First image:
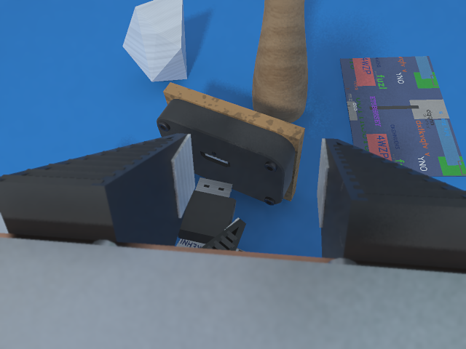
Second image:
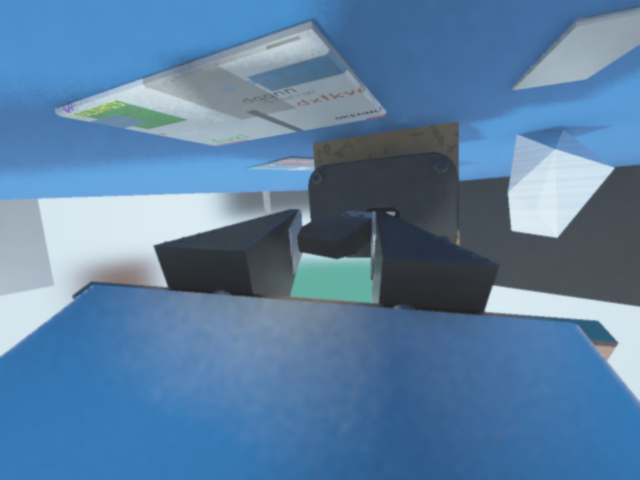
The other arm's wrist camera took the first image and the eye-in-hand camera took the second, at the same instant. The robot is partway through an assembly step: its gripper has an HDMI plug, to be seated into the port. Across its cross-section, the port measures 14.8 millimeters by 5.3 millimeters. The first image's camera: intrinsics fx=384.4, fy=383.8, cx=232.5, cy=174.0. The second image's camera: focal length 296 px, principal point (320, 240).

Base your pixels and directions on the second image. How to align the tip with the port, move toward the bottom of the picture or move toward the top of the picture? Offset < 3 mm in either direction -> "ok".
ok
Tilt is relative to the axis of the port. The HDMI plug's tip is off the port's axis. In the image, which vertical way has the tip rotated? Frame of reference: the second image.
Up
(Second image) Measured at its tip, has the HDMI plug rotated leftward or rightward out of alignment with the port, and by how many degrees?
Rightward, 14°
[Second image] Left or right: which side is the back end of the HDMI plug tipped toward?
Left
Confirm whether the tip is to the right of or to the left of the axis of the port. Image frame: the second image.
Left
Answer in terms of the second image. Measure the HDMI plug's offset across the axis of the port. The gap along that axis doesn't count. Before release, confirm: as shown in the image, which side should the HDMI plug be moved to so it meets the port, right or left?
Right
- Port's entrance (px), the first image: (215, 160)
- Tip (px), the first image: (216, 183)
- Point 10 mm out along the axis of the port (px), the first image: (204, 177)
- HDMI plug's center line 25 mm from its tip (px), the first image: (200, 230)
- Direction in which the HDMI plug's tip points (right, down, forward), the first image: [0.20, -0.69, 0.69]
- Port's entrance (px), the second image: (380, 214)
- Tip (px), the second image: (359, 216)
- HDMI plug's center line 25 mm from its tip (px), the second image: (322, 243)
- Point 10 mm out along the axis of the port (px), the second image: (375, 216)
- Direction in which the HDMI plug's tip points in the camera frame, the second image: [0.58, -0.40, 0.71]
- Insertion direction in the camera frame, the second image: [0.38, -0.15, 0.91]
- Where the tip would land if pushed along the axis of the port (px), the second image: (366, 214)
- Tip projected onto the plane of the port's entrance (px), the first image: (227, 164)
